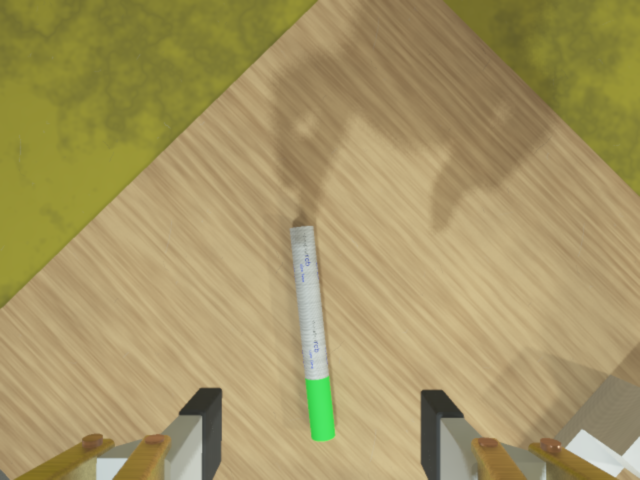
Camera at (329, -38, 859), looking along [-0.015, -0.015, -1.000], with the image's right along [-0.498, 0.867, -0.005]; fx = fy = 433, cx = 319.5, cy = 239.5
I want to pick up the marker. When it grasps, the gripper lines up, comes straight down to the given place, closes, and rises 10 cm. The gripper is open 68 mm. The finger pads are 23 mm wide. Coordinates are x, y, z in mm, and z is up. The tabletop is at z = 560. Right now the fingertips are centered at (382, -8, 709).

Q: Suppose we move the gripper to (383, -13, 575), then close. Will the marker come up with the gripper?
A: No.

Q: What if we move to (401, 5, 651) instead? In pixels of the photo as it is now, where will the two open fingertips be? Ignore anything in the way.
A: (254, 425) and (396, 426)

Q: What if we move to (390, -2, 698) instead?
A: (232, 439) and (416, 441)
